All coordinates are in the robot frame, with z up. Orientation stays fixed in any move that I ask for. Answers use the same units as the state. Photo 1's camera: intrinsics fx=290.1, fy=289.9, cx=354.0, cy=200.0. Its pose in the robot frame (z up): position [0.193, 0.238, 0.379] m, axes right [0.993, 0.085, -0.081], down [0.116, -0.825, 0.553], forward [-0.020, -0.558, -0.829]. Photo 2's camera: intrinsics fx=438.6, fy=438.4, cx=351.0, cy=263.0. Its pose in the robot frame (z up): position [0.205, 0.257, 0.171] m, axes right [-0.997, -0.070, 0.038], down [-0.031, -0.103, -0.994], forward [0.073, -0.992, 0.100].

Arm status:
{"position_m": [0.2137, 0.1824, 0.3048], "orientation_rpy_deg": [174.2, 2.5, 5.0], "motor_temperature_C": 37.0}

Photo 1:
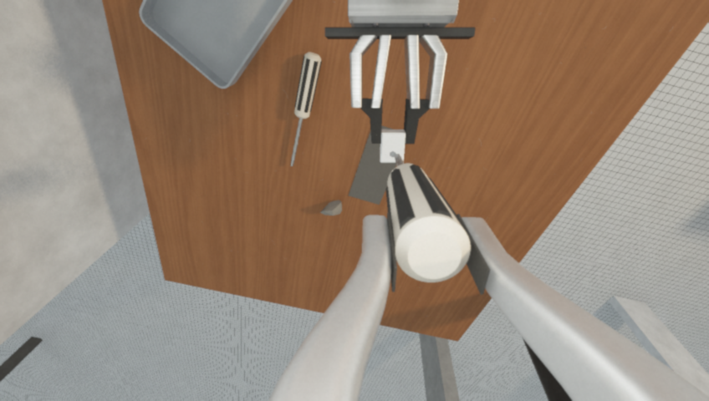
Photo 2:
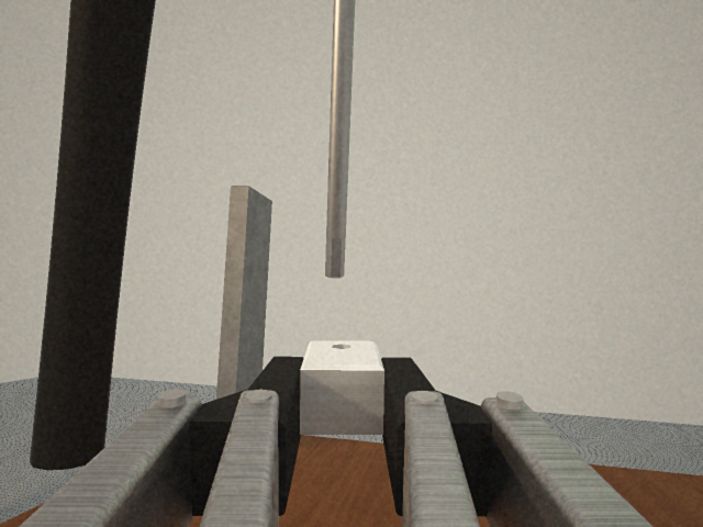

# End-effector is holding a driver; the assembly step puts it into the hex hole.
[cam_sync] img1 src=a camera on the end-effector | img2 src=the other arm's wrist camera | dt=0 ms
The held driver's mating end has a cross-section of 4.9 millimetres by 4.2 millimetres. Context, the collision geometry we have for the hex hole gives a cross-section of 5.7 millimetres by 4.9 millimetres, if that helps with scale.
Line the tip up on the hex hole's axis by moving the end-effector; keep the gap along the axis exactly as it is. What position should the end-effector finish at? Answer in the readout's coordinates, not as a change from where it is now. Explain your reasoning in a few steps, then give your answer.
Now at [0.2137, 0.1824, 0.3048]
Move by [-0.0017, -0.0037, 0.0006]
x: 0.2137 - 0.0017 = 0.2120
y: 0.1824 - 0.0037 = 0.1787
z: 0.3048 + 0.0006 = 0.3054
=> [0.2120, 0.1787, 0.3054]
